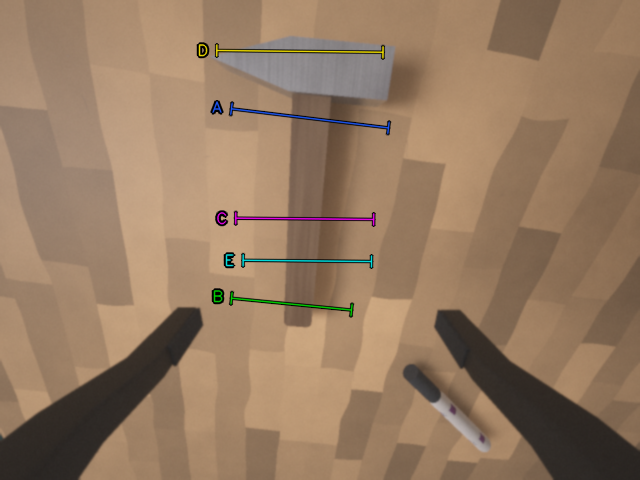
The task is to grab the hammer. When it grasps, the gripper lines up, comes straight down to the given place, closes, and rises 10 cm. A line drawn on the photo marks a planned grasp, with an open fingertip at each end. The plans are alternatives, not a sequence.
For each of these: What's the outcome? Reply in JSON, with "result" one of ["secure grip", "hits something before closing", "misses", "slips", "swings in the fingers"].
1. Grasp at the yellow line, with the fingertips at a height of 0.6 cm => {"result": "hits something before closing"}
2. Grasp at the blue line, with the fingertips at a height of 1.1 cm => {"result": "secure grip"}
